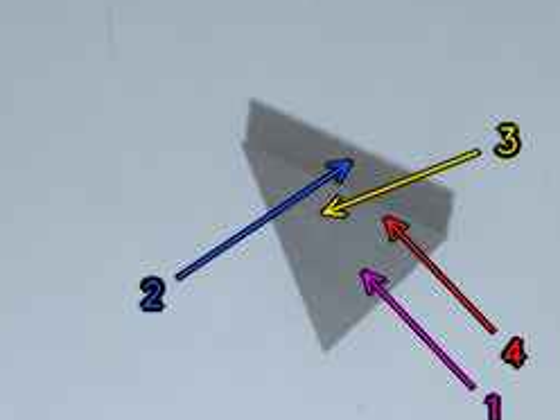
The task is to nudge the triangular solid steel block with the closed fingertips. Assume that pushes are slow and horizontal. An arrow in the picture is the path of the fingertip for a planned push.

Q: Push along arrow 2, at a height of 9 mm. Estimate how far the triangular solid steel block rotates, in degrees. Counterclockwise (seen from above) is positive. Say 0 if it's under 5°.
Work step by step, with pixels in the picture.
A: The push goes from (178, 277) to (348, 163).
In the picture, it goes mostly right.
The center of mass is at (338, 243).
The push's line passes above the center of mass.
Pushing right, above the center of mass, turns it clockwise.
Answer: -51
